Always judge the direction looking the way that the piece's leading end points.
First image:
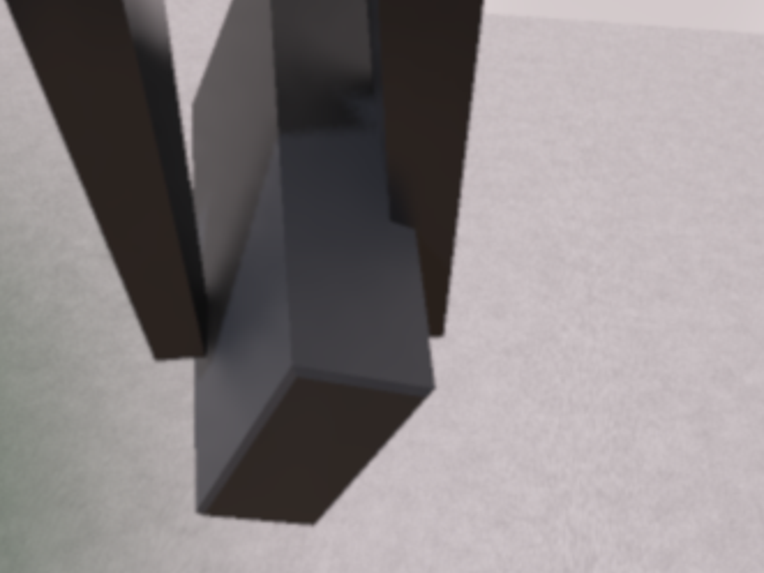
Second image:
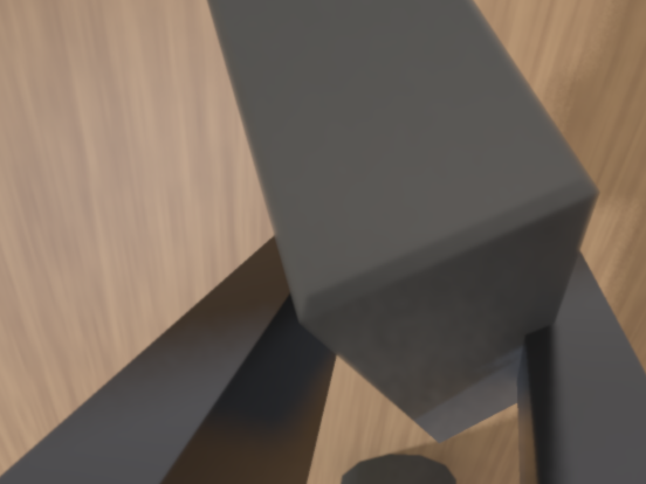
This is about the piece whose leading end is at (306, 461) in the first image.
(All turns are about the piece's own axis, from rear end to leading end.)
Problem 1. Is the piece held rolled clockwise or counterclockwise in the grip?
counterclockwise
